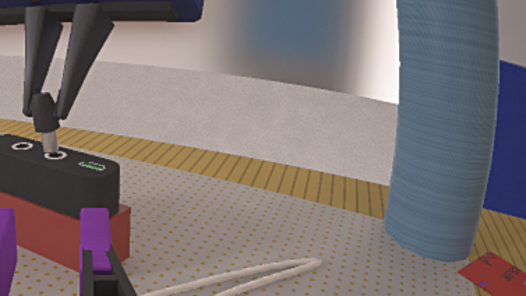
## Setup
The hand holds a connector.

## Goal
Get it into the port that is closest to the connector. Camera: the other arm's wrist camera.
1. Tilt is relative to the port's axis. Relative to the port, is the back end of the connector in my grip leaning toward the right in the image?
No
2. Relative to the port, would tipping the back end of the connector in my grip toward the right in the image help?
Yes
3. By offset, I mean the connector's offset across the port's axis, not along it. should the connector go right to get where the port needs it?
yes
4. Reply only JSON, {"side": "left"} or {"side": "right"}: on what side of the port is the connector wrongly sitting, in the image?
{"side": "left"}
